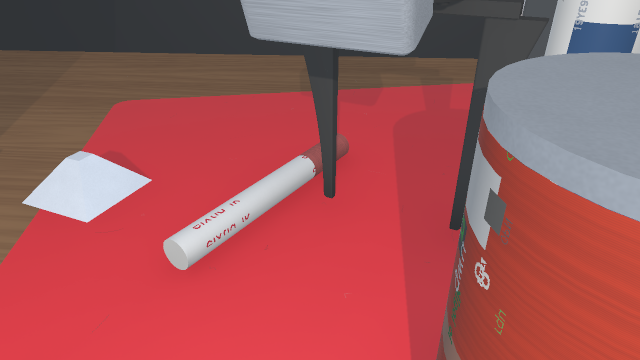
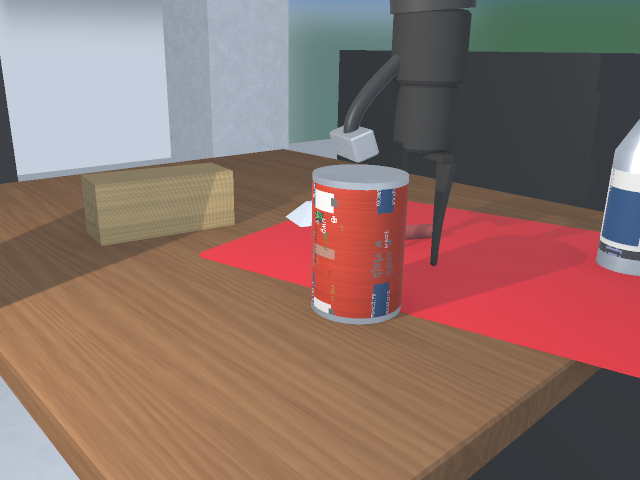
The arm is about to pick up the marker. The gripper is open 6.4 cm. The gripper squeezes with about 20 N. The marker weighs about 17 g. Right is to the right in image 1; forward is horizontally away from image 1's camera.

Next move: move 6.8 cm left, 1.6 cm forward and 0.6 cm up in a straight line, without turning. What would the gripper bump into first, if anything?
The marker
